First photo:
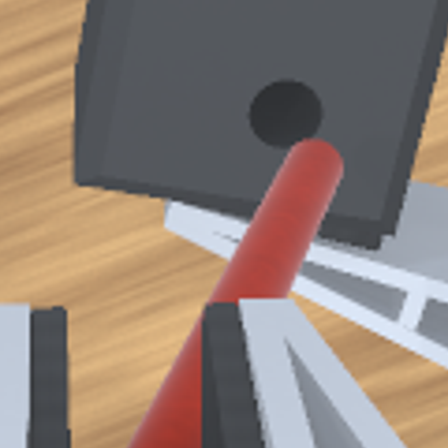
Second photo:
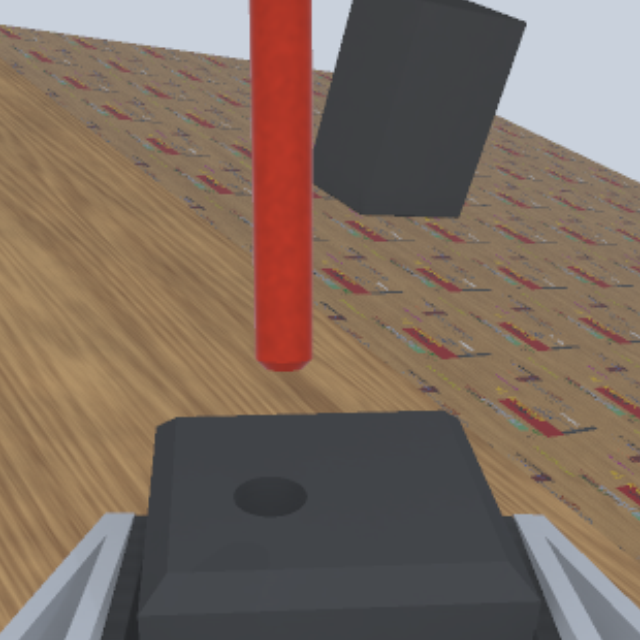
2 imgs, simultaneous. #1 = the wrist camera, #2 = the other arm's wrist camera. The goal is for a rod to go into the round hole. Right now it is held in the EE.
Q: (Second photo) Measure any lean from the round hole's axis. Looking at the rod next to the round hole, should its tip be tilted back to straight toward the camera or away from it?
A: Its tip should be tilted back away from the camera.
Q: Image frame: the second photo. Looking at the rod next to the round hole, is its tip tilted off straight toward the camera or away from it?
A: Its tip is tilted off toward the camera.
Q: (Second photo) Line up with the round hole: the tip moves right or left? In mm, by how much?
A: 1 mm left
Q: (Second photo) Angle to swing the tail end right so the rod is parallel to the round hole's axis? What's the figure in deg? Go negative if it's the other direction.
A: 1
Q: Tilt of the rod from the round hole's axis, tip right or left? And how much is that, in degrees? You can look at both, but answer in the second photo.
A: 1 degree right
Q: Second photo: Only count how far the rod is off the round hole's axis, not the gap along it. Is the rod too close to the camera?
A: Yes.
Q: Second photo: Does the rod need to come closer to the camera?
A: No.
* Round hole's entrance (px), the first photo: (285, 114)
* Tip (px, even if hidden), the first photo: (316, 163)
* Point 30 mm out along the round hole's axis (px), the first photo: (327, 271)
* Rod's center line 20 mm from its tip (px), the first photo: (268, 258)
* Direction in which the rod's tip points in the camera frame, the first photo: [0.29, -0.31, 0.90]
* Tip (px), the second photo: (284, 368)
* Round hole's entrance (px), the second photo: (270, 496)
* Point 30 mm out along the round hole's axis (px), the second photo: (269, 141)
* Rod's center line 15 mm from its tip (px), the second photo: (282, 171)
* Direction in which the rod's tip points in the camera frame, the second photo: [0.01, 0.97, 0.24]
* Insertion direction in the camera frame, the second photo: [-0.01, 0.87, 0.50]
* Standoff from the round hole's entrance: 13 mm
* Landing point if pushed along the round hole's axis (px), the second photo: (283, 502)
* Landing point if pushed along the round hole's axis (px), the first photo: (299, 105)
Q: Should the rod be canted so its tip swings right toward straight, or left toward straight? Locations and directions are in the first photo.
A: Left
